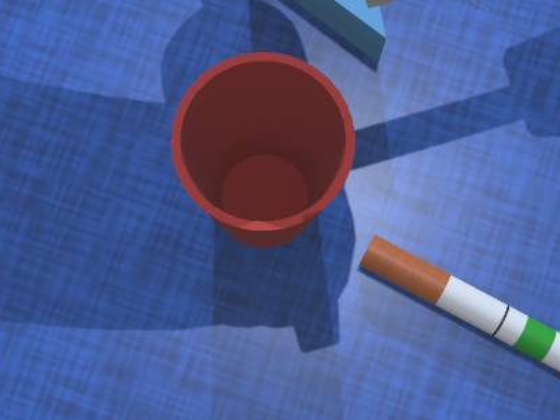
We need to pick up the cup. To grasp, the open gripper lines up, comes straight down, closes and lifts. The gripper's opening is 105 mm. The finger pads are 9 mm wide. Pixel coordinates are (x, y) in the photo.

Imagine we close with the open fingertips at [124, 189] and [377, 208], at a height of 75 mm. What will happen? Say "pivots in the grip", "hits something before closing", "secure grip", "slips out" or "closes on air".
secure grip
